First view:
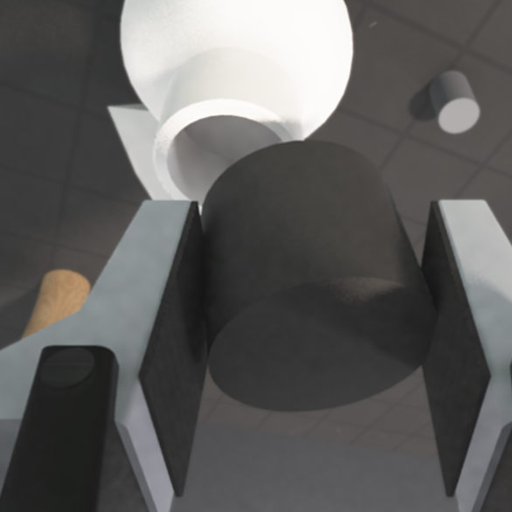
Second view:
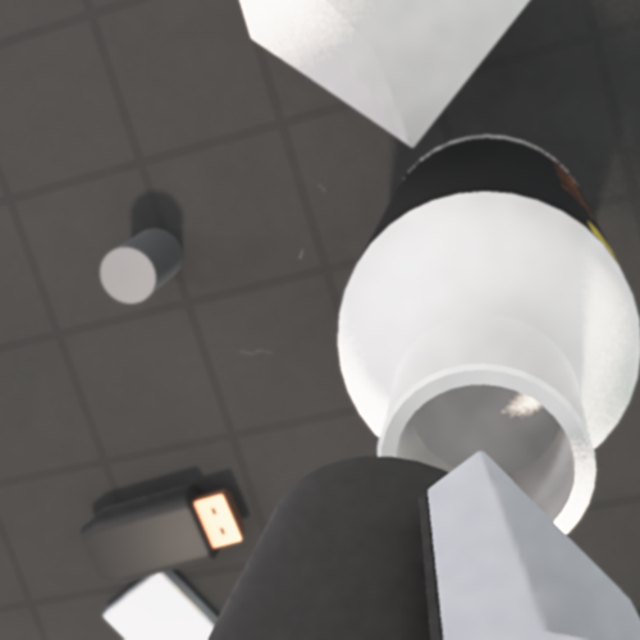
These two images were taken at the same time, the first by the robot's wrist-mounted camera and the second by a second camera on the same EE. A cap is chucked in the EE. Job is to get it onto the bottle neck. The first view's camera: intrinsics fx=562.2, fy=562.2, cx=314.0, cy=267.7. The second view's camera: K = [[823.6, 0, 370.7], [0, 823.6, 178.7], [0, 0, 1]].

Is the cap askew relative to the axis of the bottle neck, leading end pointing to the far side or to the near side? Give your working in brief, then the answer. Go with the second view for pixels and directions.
If it were straight, the cap would be seen about 38° from end-on
It's seen about 43° from end-on
Its back end leans 43 - 38 = 5° to the far side, so its leading end points to the near side
Answer: Near side
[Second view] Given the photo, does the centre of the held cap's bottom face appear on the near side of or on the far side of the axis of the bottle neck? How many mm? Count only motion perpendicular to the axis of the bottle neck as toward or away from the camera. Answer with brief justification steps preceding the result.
The second view: leading end at [398, 577], bottle neck at [484, 467]
The first view: leading end at [297, 218], bottle neck at [230, 167]
Let g be the gap along the axis, d the offset away from the second view's camera, and s the offset to the right in the second view
s ≈ -8.6 mm
In the second view it looks 11.9 mm out along the axis: 0.51 g + 0.86 d + 0.07 s = 11.9
In the first view it looks 6.9 mm out along the axis: 0.63 g - 0.63 d - 0.45 s = 6.9
Solving: g = 12.1 mm, d = 7.3 mm
Answer: Far side, 7.3 mm
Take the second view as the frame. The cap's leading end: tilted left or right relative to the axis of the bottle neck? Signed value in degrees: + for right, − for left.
5
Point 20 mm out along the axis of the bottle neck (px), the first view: [223, 251]
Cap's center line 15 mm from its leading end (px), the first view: [312, 289]
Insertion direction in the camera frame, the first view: [-0.05, -0.75, 0.66]
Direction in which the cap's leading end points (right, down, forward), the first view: [-0.17, -0.74, 0.65]
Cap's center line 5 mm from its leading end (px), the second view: [388, 612]
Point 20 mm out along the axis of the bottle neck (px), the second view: [482, 577]
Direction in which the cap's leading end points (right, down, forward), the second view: [0.23, -0.27, 0.93]
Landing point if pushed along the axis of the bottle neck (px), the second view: [408, 511]
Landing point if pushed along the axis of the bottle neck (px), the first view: [295, 170]
